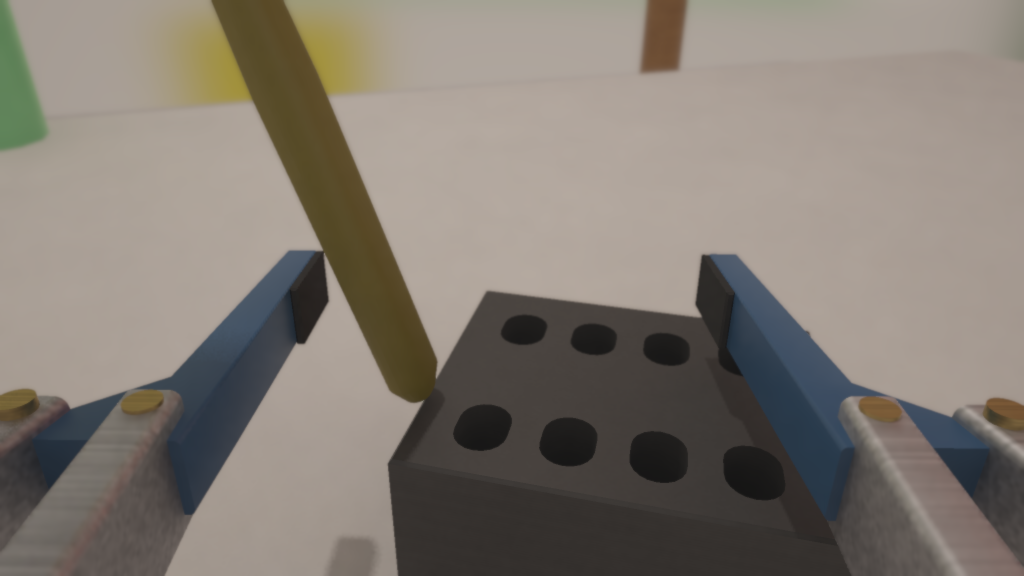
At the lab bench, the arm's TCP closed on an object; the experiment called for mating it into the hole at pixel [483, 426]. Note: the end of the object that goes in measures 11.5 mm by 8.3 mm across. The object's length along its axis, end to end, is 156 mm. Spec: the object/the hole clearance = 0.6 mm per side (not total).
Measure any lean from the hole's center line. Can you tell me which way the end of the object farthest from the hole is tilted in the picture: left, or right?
Left
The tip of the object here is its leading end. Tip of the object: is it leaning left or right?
Right.
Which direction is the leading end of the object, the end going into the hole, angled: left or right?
right
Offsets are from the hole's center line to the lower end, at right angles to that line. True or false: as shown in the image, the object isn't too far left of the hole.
False
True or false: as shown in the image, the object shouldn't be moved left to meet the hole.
True
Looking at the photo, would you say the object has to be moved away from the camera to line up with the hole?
No
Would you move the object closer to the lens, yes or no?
Yes
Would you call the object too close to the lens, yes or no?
No
